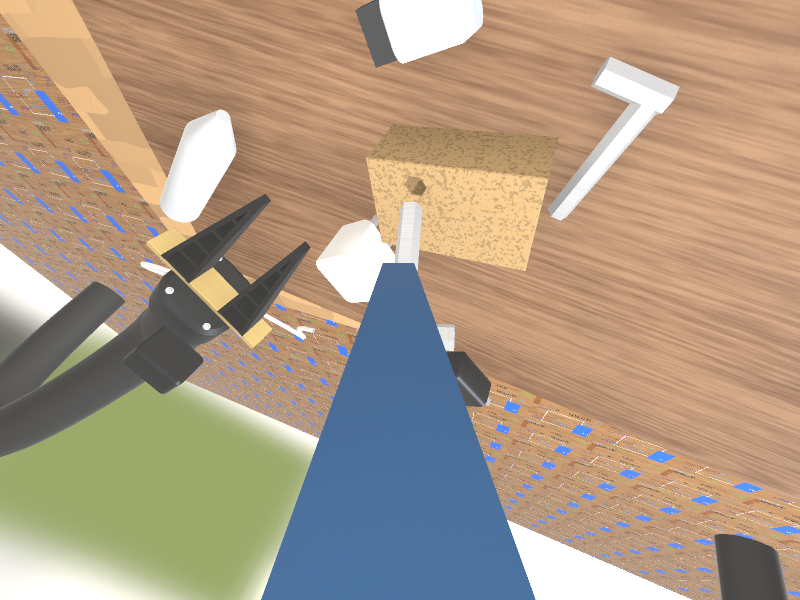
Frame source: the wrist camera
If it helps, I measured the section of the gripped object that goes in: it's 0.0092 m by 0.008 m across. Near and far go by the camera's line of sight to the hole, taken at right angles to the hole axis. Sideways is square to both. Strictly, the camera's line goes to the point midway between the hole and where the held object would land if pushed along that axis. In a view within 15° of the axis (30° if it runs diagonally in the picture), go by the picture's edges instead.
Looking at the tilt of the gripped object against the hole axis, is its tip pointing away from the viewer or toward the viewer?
Toward

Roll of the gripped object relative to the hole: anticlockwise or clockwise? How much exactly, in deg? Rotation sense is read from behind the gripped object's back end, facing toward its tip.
0 degrees

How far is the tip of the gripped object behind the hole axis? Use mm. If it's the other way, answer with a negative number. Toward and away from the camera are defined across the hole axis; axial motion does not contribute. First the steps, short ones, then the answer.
Tip at (411, 206), hole at (414, 186)
Gap along the axis ≈ 9.1 mm
Pushed straight in, it lands at (419, 194)
Its miss has a component of 3.9 px away from the viewer
Scale that way ≈ 1.91 px/mm
Offset = 3.9 / 1.91 = 2.0 mm
So: 2.0

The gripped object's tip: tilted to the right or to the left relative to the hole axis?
Left
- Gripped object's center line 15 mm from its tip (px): (408, 239)
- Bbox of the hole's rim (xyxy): [404, 177, 425, 195]
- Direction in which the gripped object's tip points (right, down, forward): [0.09, -0.93, 0.37]
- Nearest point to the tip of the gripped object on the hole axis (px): (406, 199)
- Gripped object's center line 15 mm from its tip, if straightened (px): (397, 230)
